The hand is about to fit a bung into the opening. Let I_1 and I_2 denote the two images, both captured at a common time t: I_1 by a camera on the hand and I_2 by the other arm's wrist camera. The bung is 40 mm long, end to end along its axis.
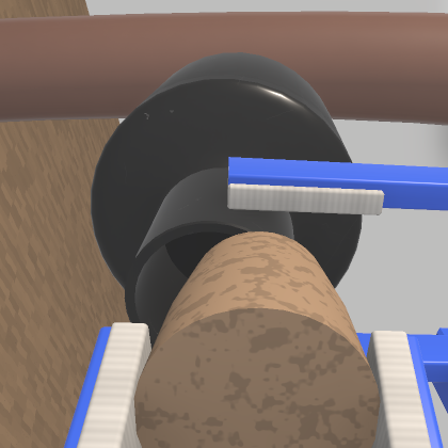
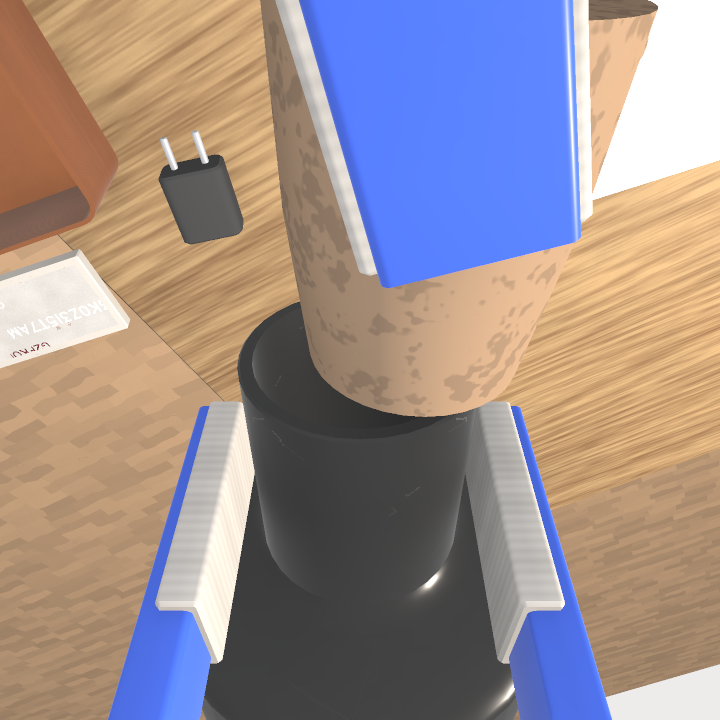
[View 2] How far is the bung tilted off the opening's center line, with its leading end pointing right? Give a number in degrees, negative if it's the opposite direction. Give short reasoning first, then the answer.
Leading end at [412, 344]
10 mm back along its center line: [419, 280]
If it were straight, that would be at [417, 280]
The difference has a component of 2.8 px right
At about 8.09 px/mm, that's 2.8 / 8.09 = 0.3 mm
Its back end leans asin(0.3 / 10) = 2° that way, so its leading end points left
Final answer: -2
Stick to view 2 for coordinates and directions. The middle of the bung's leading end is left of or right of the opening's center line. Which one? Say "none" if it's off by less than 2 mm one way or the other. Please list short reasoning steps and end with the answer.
Leading end at [412, 344], opening at [359, 353]
Gap along the axis ≈ 9.0 mm
Pushed straight in, it lands at [409, 394]
Its miss has a component of 50.3 px right
Scale that way ≈ 6.6 px/mm
Offset = 50.3 / 6.6 = 7.6 mm
Final answer: Right
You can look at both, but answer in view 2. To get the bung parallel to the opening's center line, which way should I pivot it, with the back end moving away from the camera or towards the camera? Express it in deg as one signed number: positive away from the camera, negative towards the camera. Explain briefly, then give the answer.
Leading end at [412, 344]
10 mm back along its center line: [419, 280]
If it were straight, that would be at [417, 280]
The difference has a component of 0.2 px towards the camera
At about 4.07 px/mm, that's 0.2 / 4.07 = 0.0 mm
Its back end leans asin(0.0 / 10) = 0° that way
Final answer: 0
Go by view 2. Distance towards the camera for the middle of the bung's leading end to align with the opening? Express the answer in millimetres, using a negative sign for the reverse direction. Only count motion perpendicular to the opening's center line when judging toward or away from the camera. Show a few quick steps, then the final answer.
View 2: leading end at [412, 344], opening at [359, 353]
View 1: leading end at [258, 296], opening at [212, 304]
Let g be the gap along the axis, d the offset away from view 2's camera, and s the offset to the right in view 2
s ≈ 7.6 mm
In view 2 it looks 1.1 mm out along the axis: 0.8 g + 0.61 d - 0.03 s = 1.1
In view 1 it looks 9.0 mm across the axis (right is positive): -1.0 d - 0.08 s = 9.0
Solving: g = 9.0 mm, d = -9.6 mm
Final answer: -9.6
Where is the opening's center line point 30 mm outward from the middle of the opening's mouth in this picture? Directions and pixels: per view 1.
[198, 384]
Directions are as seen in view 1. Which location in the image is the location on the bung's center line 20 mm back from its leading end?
[258, 346]
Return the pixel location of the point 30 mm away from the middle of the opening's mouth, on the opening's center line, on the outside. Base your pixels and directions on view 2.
[359, 163]
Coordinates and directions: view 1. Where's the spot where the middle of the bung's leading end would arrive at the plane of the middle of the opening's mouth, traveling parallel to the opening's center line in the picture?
[259, 277]
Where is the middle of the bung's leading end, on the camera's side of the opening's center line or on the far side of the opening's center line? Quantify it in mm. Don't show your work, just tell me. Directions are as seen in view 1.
7.7 mm to the camera's side
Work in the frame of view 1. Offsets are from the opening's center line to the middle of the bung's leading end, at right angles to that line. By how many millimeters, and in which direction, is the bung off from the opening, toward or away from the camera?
7.7 mm toward the camera
